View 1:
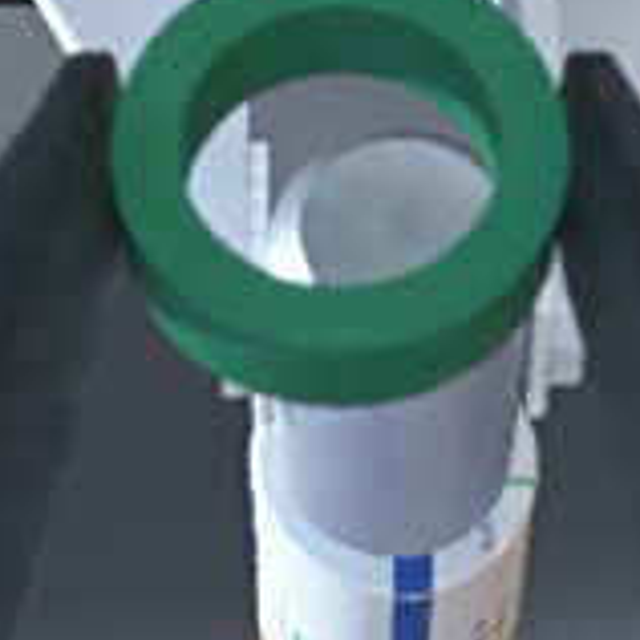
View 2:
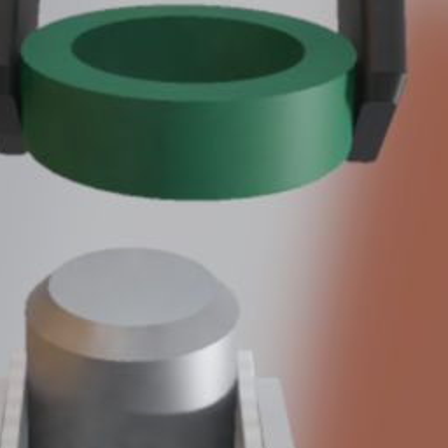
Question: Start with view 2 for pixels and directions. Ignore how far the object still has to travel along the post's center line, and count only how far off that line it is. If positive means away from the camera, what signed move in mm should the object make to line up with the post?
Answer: -4 mm
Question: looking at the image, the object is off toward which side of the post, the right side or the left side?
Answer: the right side
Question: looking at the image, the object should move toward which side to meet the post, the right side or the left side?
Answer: the left side
